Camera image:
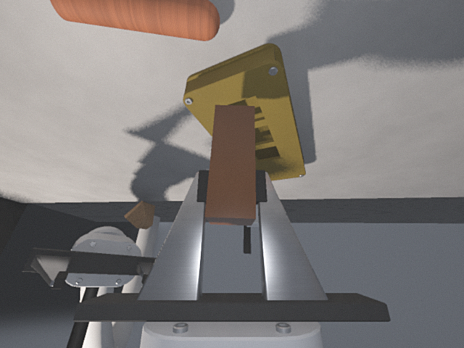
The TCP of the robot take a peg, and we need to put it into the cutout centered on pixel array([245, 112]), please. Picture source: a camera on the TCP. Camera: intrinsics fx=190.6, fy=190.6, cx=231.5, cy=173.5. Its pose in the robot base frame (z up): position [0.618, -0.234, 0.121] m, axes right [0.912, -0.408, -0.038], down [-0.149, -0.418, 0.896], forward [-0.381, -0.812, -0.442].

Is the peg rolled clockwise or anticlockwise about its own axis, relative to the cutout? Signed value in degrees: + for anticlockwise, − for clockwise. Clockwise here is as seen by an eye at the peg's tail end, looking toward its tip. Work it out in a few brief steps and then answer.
Across its tip, its midline runs from [216, 117] to [252, 118]
Matched to the cutout, that would run from [218, 122] to [251, 113]
So it's rolled about 24° clockwise
Answer: -24
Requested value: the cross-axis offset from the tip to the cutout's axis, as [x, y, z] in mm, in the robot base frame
[-0.8, -19.7, 0.0]
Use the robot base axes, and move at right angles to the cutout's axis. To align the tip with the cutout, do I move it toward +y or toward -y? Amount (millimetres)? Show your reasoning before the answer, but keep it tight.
Move to the right ≈ 6.8 mm, along [0.92, -0.39, 0.00]
Move further from the camera ≈ 18.4 mm, along [-0.39, -0.92, 0.00]
y: 6.8 × -0.39 + 18.4 × -0.92 = -19.6 mm
Answer: 19.6 mm -y
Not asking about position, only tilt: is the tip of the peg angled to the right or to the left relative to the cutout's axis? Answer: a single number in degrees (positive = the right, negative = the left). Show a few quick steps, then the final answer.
Tip at [234, 118]
50 mm back along its center line: [231, 199]
If it were straight, that would be at [231, 197]
The difference has a component of 0.1 px to the left
At about 2.03 px/mm, that's 0.1 / 2.03 = 0.0 mm
Its tail end leans asin(0.0 / 50) = 0° that way
Answer: 0
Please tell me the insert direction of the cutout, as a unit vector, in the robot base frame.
[0.00, 0.00, -1.00]
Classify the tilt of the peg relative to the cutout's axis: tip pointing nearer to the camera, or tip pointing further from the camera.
Nearer
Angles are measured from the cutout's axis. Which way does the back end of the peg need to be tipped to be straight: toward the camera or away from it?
The back end needs to be tipped toward the camera.
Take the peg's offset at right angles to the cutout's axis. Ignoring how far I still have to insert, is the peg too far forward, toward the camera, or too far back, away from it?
It's too far forward.
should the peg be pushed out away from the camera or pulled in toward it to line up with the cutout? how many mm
pushed out away from the camera, 18.4 mm
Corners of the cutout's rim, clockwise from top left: [223, 106], [255, 95], [265, 119], [236, 126]
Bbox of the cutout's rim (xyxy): [223, 95, 265, 126]
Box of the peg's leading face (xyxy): [215, 104, 254, 129]
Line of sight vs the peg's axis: 51°
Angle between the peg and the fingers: 3°
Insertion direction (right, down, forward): [0.04, -0.90, 0.44]
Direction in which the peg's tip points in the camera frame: [0.04, -0.92, 0.39]
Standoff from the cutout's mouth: 22.3 mm
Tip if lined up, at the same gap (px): [244, 137]
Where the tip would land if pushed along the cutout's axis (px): [235, 92]
